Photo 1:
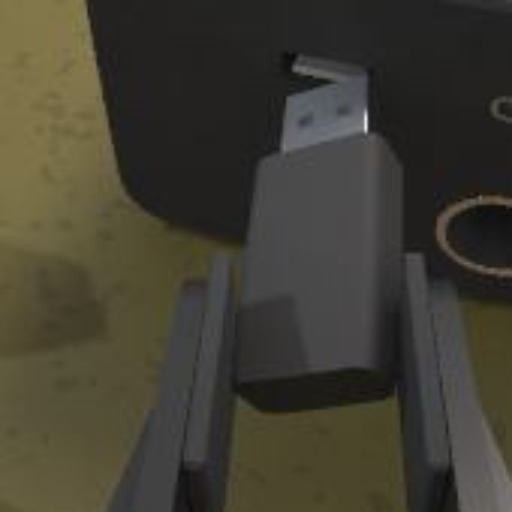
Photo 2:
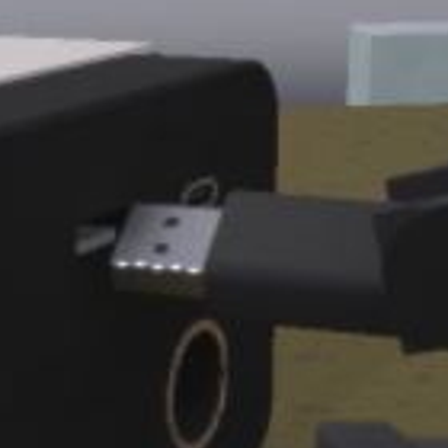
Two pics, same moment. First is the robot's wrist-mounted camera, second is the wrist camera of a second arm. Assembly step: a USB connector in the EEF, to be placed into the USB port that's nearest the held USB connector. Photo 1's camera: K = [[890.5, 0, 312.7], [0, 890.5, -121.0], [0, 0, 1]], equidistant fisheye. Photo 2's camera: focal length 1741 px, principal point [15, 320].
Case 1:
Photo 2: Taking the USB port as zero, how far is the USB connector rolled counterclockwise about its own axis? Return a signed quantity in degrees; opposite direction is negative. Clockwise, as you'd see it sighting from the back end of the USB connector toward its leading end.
26
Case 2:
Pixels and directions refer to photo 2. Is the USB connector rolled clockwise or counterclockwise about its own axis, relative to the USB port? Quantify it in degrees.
Counterclockwise, 26°
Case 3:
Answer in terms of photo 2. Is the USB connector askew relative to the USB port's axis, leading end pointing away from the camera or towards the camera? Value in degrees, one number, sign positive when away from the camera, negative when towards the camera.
-13
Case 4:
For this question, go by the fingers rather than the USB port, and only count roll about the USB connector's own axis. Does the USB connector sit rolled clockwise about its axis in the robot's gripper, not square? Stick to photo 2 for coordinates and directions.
No
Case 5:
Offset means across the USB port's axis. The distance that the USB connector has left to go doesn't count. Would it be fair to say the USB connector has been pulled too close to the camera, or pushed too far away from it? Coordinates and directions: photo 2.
pushed
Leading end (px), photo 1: [333, 95]
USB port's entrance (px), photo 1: [326, 74]
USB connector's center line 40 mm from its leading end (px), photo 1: [314, 368]
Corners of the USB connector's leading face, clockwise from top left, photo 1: [285, 95], [368, 71], [382, 93], [300, 117]
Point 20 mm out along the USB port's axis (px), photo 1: [279, 184]
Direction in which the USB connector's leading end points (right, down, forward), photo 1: [0.06, -0.53, 0.84]
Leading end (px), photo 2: [123, 245]
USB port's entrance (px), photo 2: [102, 235]
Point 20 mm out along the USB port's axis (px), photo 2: [250, 251]
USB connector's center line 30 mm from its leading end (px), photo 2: [367, 266]
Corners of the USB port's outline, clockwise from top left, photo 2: [76, 224], [126, 205], [126, 245], [77, 266]
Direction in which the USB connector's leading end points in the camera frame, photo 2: [-0.95, -0.10, 0.31]
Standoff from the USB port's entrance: 2 mm
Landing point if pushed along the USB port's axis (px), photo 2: [108, 244]
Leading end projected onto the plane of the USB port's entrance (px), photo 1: [338, 84]
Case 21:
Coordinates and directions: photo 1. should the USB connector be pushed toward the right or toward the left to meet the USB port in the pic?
toward the left
